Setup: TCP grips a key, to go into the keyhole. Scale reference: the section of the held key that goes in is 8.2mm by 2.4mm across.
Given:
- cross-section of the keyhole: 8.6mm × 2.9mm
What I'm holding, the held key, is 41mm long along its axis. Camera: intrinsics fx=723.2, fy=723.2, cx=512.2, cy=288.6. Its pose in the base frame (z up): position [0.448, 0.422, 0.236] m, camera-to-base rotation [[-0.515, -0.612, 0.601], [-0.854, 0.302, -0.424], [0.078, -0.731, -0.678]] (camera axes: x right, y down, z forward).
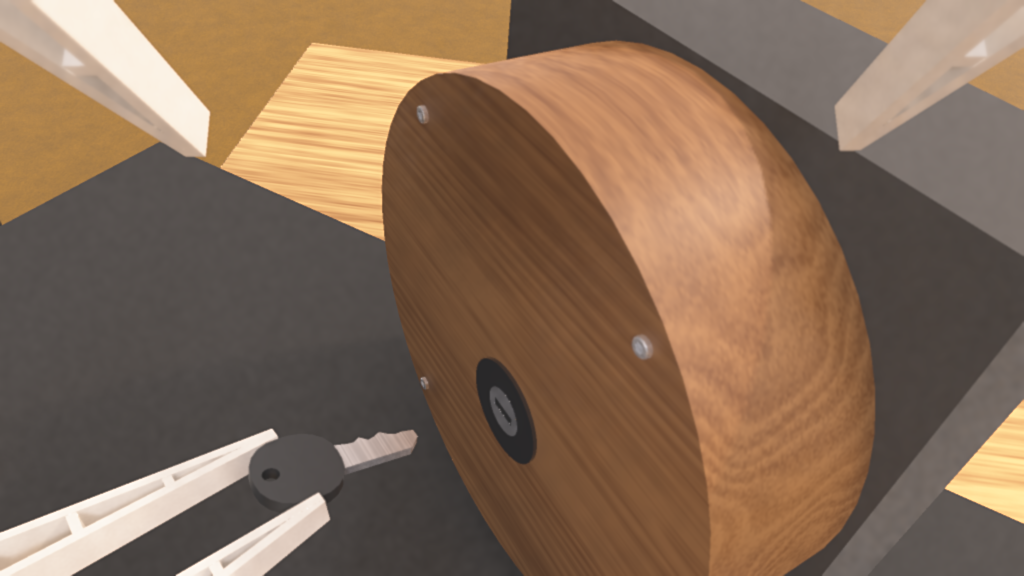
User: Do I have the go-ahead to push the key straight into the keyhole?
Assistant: Not yet. Swing the key's tail end 5.7° down in the image and 10.2° farther from the camera, pivoting on its tip. Roll it 5.7° clockwise, as seen from its tail end. Move the key 3.1 mm down in the image and 0.6 mm closer to the camera. Then slide it straight in.
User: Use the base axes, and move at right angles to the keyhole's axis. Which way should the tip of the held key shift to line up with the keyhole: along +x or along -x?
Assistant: -x
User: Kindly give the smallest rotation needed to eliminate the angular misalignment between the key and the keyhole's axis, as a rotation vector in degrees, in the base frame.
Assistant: [-12, 0, -1]
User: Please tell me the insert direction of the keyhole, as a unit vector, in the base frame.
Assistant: [0.00, -1.00, 0.00]
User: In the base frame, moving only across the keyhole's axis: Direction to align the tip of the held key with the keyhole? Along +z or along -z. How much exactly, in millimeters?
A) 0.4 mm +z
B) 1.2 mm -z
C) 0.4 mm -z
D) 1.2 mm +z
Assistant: B
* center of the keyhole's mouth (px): [503, 411]
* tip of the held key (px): [414, 436]
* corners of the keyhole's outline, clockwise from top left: [495, 396], [511, 419], [510, 426], [494, 403]
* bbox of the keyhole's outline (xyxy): [494, 396, 511, 426]
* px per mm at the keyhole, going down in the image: 3.8
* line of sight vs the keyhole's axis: 69.1°
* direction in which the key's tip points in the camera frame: [0.81, -0.15, 0.56]
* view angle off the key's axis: 66.1°
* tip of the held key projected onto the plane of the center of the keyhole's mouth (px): [498, 400]
